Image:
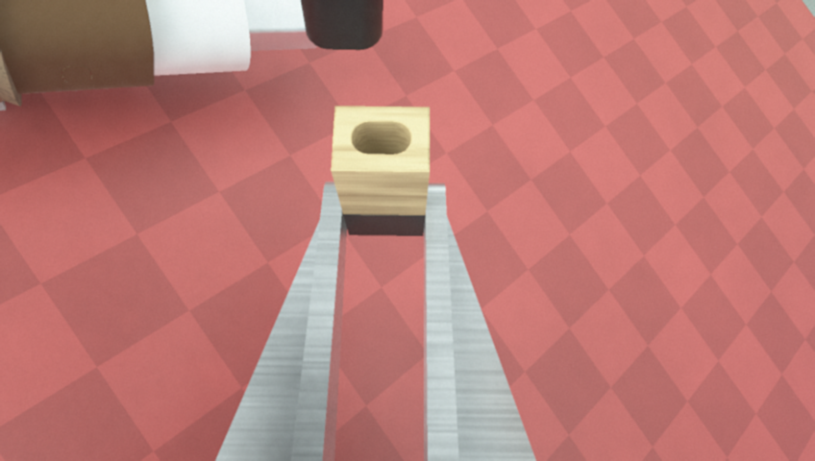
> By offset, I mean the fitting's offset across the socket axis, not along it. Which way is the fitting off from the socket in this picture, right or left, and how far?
Left, 3.9 mm

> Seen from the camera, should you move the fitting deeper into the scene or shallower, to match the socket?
Shallower

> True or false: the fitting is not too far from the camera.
False
